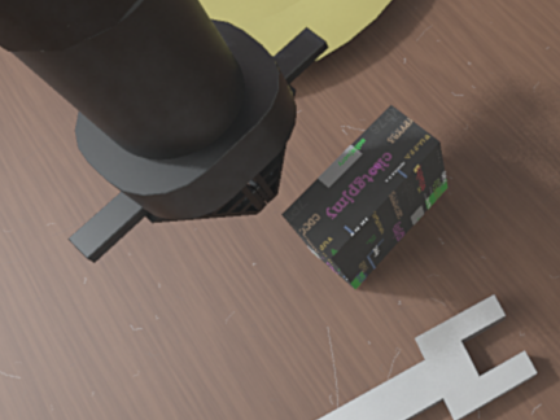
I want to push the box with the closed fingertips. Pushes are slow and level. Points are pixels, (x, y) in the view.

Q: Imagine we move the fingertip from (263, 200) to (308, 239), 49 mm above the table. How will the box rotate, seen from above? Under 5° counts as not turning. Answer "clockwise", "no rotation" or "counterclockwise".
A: counterclockwise
